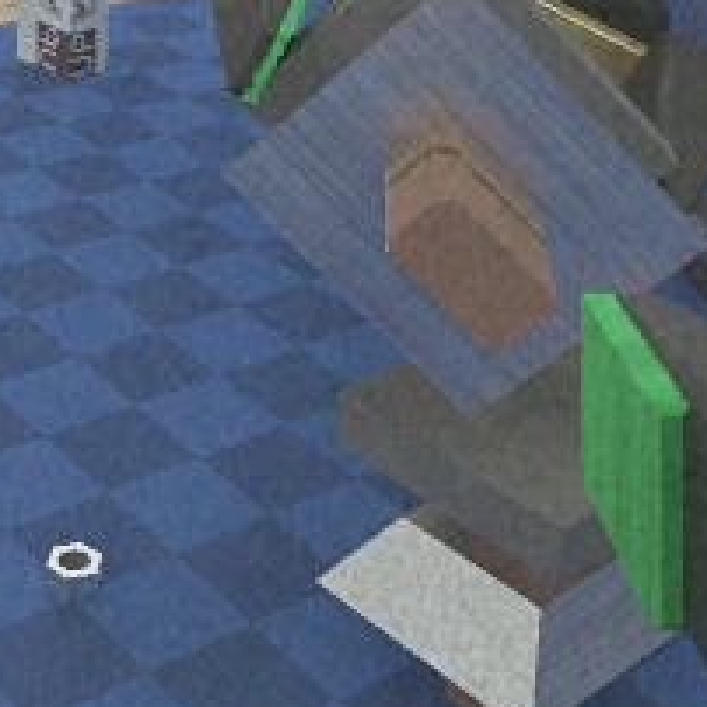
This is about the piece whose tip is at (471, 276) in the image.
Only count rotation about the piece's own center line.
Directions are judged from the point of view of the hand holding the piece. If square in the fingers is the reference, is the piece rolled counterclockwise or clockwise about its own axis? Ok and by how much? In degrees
Counterclockwise, 20°
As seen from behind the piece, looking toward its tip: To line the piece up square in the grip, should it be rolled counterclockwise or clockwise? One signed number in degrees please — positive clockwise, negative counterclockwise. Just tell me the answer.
20
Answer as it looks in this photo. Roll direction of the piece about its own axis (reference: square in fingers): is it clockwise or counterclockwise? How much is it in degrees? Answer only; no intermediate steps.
Clockwise, 20°
